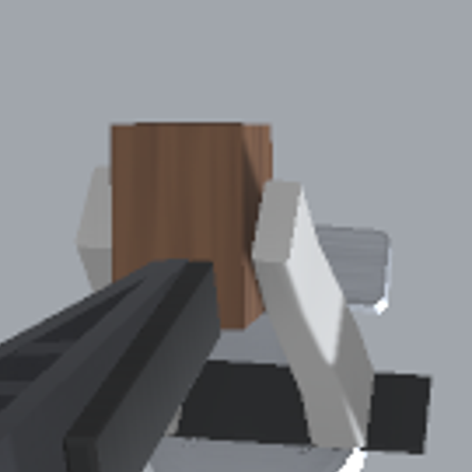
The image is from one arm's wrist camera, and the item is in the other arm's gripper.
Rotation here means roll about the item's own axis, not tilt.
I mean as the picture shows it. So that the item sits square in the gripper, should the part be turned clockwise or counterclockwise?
clockwise
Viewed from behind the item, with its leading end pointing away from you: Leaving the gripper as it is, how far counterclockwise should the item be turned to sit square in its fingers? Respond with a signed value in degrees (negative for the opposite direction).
5
